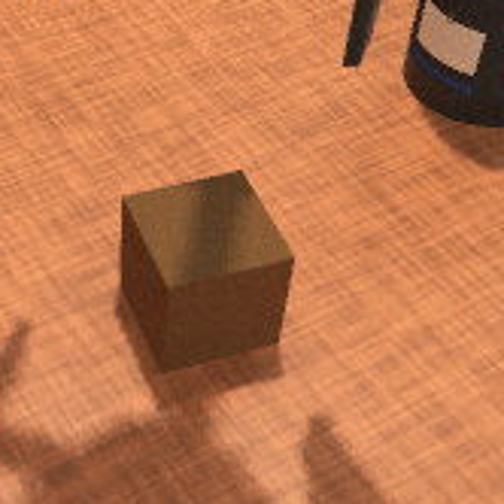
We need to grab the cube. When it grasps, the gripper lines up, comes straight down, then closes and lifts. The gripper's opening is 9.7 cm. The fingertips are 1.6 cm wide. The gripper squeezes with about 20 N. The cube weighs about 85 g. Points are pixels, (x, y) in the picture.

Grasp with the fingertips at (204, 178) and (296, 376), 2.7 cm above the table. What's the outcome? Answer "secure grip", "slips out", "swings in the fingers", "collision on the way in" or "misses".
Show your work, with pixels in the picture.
Way in: clear.
The fingers overlap it by 1.9 cm from their tips.
Width at the pads: 4.5 cm
Once gripped, the pads press on it head-on.
Weight: about 85 g
Center of mass: (201, 271), 1.6 cm horizontally from the middle of where it's gripped
The pads can hold that.
Answer: secure grip
